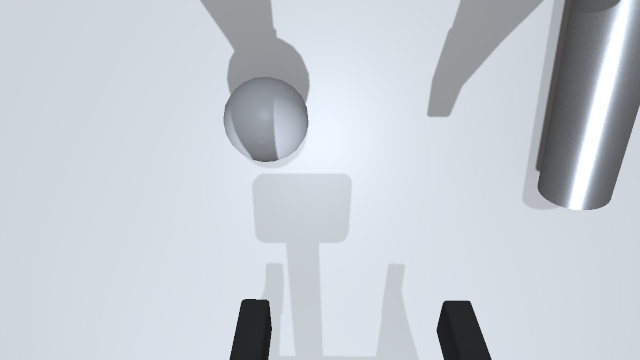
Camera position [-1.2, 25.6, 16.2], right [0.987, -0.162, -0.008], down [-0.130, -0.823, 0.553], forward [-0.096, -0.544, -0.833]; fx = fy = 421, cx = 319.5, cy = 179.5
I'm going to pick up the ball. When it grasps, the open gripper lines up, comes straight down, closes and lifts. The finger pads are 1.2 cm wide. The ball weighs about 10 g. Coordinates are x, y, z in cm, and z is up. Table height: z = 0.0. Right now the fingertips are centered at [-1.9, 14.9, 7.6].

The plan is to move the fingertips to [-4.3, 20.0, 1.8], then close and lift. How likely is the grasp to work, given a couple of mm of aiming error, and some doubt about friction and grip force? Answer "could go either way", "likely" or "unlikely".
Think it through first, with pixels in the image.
Open fingertips: [190, 100] and [333, 100]
Their height above the table: 1.8 cm
Way in: clear.
The fingers overlap it by 1.3 cm from their tips.
Width at the pads: 3.0 cm
Once gripped, the pads press on it about 15° from head-on.
Weight: about 10 g
Center of mass: [266, 119], 0.9 cm horizontally from the middle of where it's gripped
The pads can hold that.
Answer: likely
